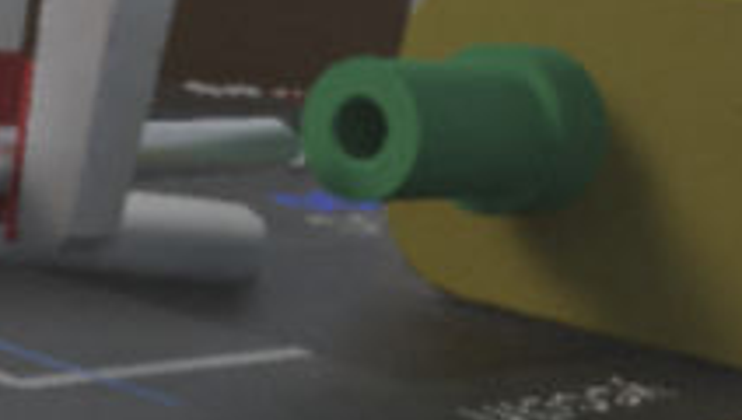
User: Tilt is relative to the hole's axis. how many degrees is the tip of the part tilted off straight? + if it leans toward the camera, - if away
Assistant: -4°

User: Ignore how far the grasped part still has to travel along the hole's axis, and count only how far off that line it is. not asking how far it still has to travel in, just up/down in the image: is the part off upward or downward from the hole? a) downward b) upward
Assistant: a

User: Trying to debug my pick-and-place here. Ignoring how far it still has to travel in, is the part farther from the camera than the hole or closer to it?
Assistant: Farther
